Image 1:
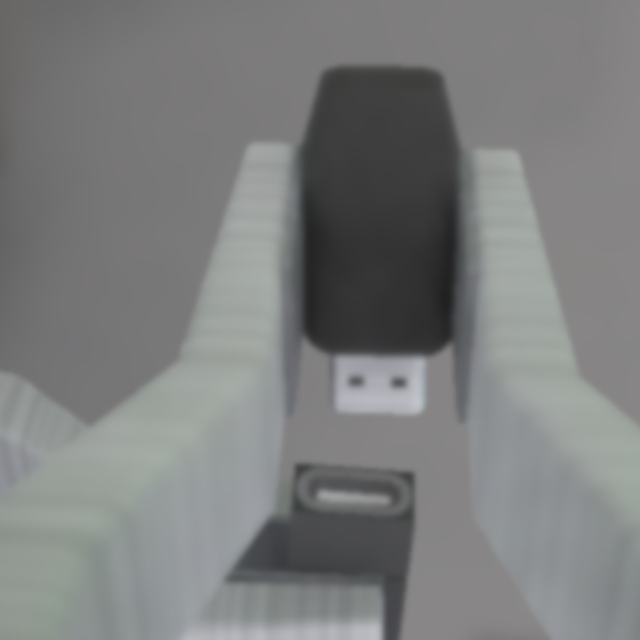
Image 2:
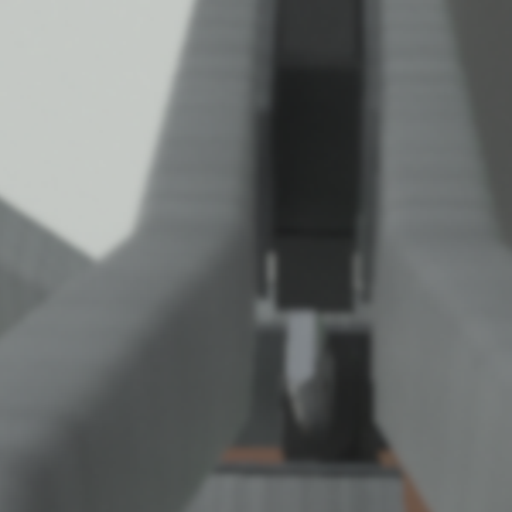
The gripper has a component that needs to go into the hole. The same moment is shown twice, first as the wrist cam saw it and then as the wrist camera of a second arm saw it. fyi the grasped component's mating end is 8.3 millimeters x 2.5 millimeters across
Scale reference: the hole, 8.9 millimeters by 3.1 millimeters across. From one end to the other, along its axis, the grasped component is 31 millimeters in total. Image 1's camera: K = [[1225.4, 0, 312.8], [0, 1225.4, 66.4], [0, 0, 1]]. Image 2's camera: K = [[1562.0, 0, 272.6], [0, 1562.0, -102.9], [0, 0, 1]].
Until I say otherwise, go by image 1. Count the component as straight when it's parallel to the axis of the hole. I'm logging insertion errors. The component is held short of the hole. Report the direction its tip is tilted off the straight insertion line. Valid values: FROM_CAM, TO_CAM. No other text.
TO_CAM
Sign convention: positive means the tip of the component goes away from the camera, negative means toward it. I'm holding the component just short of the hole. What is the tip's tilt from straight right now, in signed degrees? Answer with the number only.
-11
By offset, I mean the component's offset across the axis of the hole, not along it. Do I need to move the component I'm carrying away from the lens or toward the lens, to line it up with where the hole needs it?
I need to move it away from the lens.
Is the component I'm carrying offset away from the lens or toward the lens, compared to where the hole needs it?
It's offset toward the lens.
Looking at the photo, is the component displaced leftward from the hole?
No
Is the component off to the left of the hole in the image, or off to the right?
It's off to the right.
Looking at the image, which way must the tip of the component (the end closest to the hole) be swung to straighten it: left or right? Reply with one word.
left
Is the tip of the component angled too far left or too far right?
Too far right
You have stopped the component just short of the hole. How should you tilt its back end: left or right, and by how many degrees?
Right, 4°
